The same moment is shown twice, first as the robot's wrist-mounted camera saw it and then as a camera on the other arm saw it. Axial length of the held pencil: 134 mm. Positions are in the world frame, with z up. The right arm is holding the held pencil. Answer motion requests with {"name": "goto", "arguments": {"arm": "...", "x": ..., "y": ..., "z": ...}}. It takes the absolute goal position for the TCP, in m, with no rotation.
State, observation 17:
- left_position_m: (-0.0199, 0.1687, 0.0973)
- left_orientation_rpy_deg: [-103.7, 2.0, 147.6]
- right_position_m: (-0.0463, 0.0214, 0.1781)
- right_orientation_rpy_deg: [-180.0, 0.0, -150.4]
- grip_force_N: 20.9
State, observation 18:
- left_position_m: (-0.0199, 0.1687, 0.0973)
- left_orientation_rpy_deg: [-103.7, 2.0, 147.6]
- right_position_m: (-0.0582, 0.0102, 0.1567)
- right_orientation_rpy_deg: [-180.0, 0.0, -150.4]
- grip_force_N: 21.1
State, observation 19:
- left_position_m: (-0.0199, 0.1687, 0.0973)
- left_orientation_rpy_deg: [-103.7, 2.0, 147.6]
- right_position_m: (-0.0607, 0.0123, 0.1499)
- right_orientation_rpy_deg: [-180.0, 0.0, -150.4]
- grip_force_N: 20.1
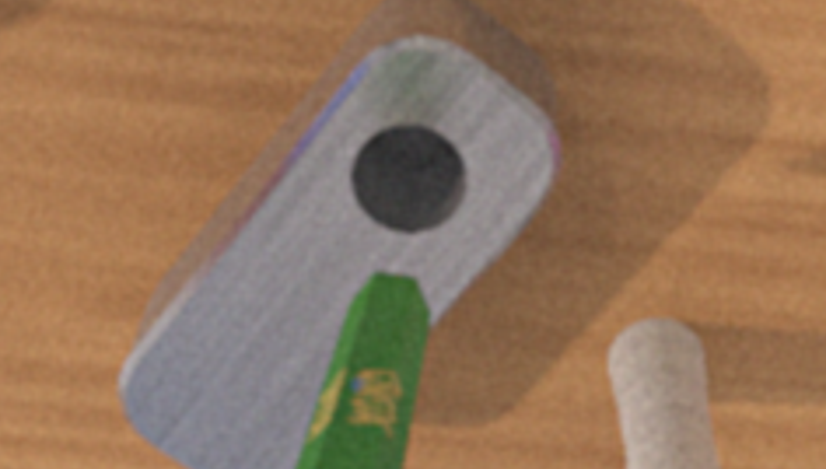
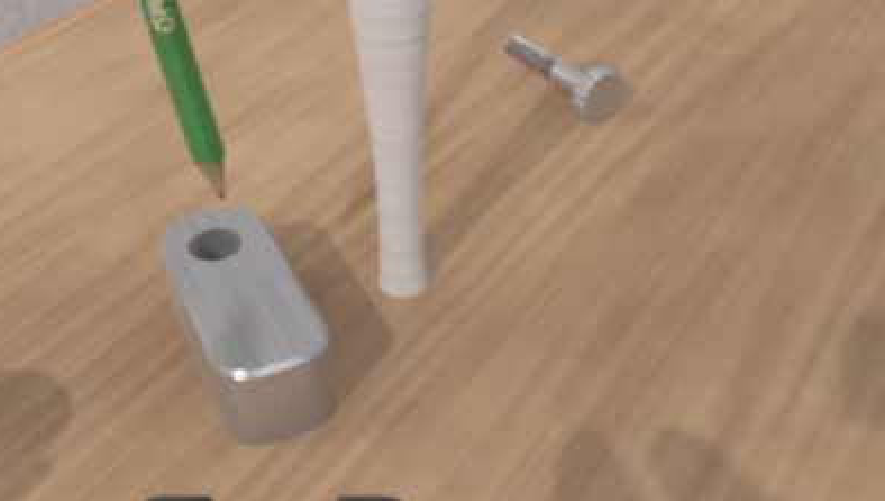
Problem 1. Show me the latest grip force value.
20.1 N
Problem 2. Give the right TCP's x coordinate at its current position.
-0.0607 m
